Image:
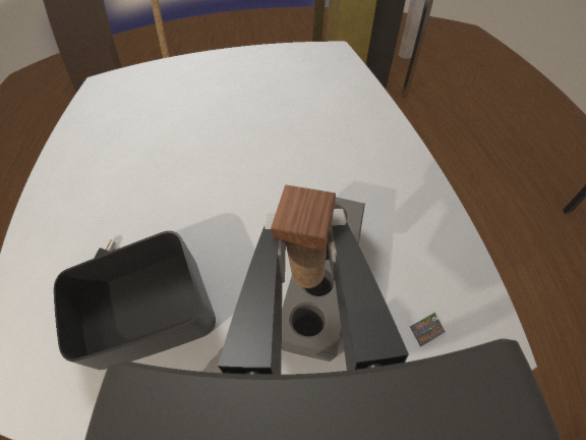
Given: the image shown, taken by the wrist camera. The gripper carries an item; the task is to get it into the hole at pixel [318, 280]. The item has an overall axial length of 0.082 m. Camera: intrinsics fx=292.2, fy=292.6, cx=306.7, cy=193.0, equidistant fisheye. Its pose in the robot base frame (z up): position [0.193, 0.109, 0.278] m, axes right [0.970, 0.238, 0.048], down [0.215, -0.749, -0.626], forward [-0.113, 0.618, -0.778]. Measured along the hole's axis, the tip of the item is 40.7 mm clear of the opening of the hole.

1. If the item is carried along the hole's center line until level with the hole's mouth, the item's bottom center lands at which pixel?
(305, 291)

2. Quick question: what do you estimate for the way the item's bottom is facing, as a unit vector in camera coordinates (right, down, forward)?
[0.02, 0.59, 0.81]

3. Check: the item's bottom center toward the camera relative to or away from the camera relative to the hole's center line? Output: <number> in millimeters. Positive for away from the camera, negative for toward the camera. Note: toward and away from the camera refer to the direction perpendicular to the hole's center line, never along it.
-11.9

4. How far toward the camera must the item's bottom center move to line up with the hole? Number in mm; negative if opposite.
-11.9

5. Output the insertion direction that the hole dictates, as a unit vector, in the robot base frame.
[0.00, 0.00, -1.00]

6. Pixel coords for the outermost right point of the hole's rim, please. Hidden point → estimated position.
(334, 283)

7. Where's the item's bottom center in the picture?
(308, 272)

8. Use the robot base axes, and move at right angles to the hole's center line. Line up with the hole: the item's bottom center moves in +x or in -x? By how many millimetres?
+x, 8.2 mm

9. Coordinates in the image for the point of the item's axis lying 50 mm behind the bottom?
(306, 241)

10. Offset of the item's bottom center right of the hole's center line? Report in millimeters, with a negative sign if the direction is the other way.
-9.1

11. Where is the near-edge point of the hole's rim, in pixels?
(316, 295)

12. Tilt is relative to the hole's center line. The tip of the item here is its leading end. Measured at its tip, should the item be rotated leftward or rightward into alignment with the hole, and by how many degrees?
Leftward, 3.5°

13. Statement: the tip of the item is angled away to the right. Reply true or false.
true

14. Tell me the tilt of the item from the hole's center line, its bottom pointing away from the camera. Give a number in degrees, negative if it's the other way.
3.6

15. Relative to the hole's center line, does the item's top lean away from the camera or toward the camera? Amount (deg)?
Toward, 3.6°

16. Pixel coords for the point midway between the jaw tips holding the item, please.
(305, 225)

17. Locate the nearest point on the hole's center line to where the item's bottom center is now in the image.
(323, 260)
